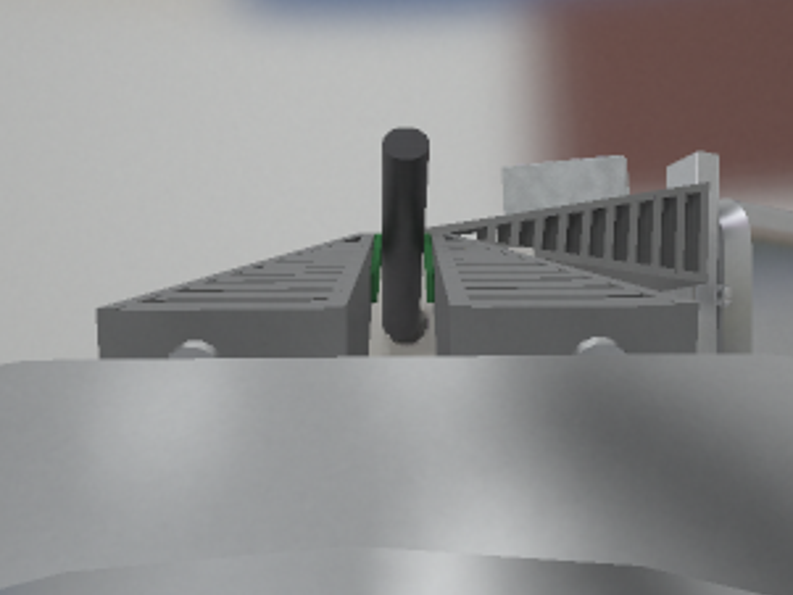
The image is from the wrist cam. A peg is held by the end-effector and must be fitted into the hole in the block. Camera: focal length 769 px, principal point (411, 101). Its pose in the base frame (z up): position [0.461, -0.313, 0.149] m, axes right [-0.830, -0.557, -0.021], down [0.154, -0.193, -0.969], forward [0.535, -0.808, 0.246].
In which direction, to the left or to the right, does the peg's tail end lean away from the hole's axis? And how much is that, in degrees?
1 degree right

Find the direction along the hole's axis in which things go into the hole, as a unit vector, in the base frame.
[0.57, -0.82, -0.08]

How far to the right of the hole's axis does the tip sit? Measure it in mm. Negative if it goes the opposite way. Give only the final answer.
-1.3

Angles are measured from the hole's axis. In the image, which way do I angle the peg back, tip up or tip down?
Tip up
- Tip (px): (400, 323)
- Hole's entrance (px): (407, 323)
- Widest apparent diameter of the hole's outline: 41 px
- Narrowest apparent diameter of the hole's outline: 39 px
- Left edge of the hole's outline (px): (387, 323)
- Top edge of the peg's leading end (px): (400, 307)
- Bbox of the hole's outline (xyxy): [388, 303, 426, 343]
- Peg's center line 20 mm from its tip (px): (402, 255)
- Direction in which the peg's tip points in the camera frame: [-0.03, 0.77, 0.64]
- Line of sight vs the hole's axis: 3 degrees

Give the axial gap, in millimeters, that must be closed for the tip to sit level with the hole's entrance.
Can't tell exactly from nearly end-on: about 0 to 10 mm. A look from the side would settle it.
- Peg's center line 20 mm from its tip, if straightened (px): (401, 317)
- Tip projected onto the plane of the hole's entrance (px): (400, 323)
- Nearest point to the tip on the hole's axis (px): (407, 323)
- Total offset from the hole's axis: 1.3 mm
